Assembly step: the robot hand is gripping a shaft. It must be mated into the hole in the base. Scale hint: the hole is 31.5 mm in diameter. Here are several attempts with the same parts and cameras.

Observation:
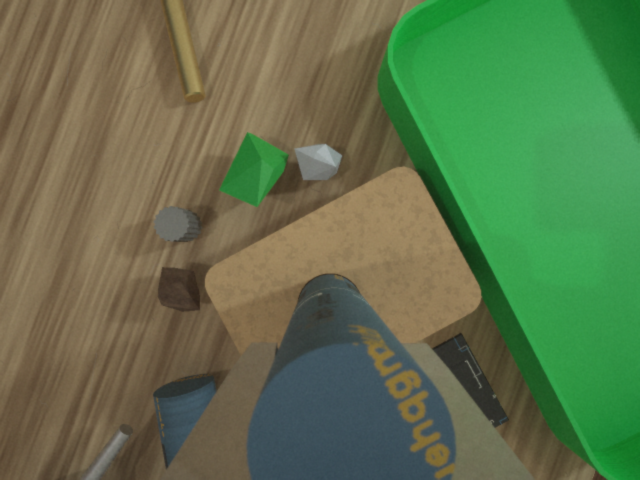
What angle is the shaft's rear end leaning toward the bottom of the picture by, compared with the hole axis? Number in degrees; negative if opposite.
0

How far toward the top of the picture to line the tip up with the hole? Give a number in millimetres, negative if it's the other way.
0.0

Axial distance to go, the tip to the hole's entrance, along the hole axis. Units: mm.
Can't tell exactly from nearly end-on: probably 0 to 14 mm. A side view would settle it.

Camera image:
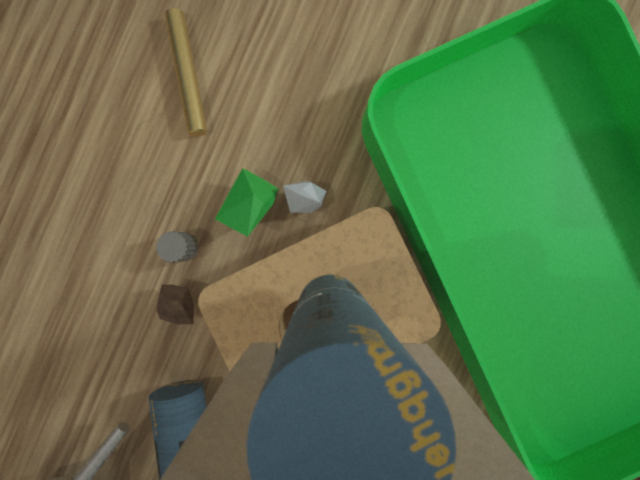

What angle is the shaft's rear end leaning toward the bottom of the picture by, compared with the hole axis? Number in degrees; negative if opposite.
0

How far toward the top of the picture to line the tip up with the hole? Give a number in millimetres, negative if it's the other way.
-15.3

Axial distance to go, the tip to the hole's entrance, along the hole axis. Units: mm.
Can't tell exactly from nearly end-on: probably 19 to 41 mm. A side view would settle it.

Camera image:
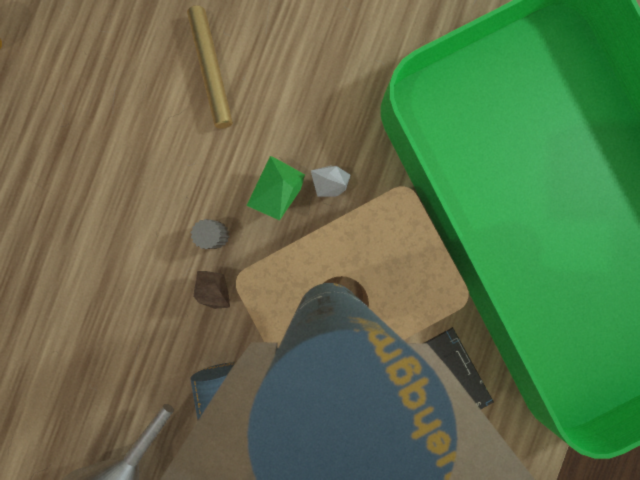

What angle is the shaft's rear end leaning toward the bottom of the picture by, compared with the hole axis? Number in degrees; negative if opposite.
-3

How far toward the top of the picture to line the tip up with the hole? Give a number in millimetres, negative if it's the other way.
-0.3

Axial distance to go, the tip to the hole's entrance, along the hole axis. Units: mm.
Can't tell exactly from nearly end-on: probably 28 to 51 mm. A side view would settle it.

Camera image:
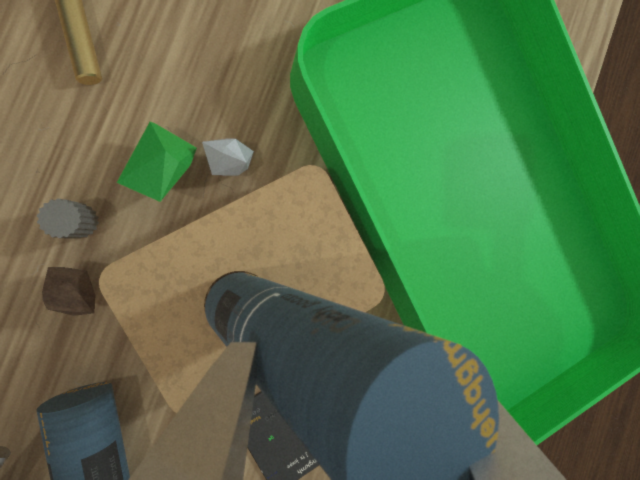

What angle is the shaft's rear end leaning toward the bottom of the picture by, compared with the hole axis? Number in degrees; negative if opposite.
1

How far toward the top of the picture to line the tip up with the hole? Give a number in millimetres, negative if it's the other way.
-0.2

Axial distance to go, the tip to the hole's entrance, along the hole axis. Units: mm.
Can't tell exactly from nearly end-on: probably 1 to 20 mm. A side view would settle it.

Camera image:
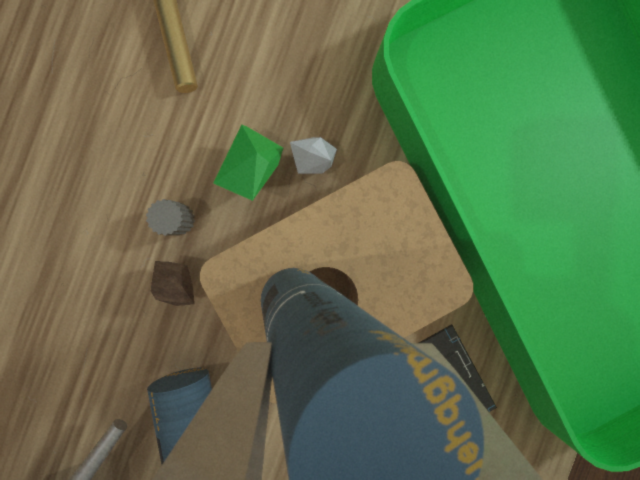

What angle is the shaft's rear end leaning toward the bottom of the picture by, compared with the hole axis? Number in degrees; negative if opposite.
1

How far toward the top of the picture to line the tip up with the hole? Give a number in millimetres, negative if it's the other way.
-0.5

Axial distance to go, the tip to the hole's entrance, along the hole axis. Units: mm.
Can't tell exactly from nearly end-on: probably 0 to 17 mm. A side view would settle it.

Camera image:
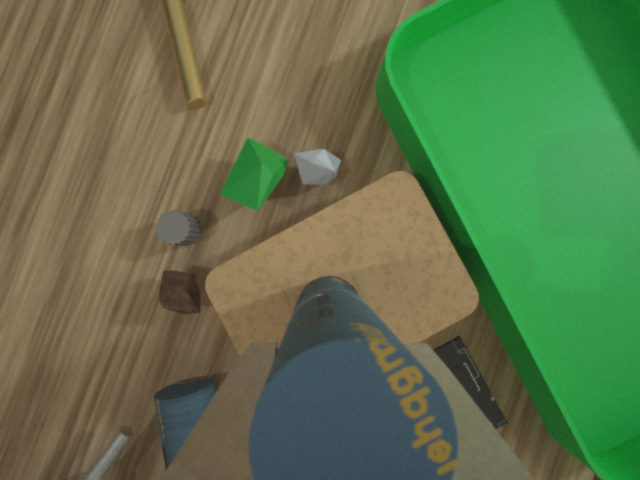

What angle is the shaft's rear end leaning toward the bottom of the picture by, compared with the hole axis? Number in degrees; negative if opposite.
0

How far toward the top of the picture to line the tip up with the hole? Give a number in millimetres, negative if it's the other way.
-0.4

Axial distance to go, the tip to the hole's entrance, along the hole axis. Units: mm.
Can't tell exactly from nearly end-on: probably 0 to 17 mm. A side view would settle it.

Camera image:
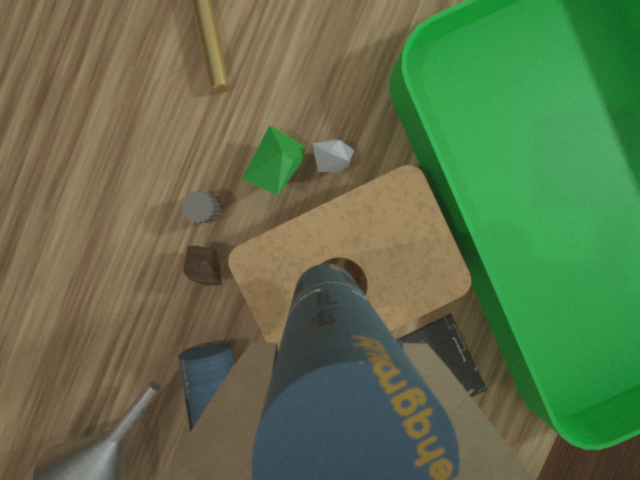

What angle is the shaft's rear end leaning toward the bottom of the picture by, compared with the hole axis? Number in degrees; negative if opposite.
0

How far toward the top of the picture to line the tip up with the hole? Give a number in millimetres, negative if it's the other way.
-0.1

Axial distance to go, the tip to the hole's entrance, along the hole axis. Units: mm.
Can't tell exactly from nearly end-on: probably 19 to 40 mm. A side view would settle it.

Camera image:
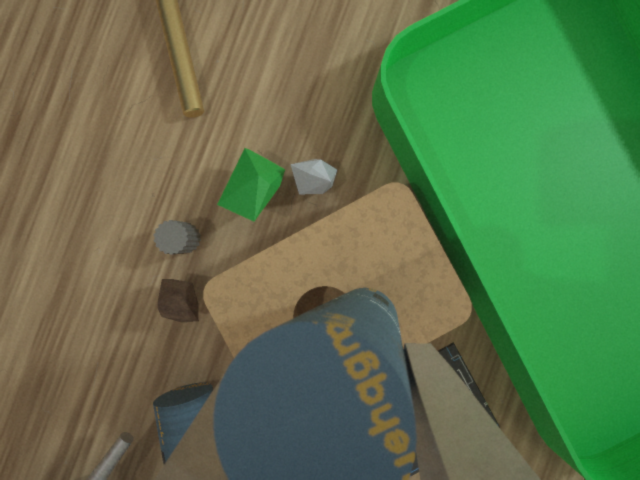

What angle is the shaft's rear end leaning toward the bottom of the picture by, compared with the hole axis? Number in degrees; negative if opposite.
-4

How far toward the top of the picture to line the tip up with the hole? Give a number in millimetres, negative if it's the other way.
-0.6

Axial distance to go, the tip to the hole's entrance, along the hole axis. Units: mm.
Can't tell exactly from nearly end-on: probably 2 to 22 mm. A side view would settle it.
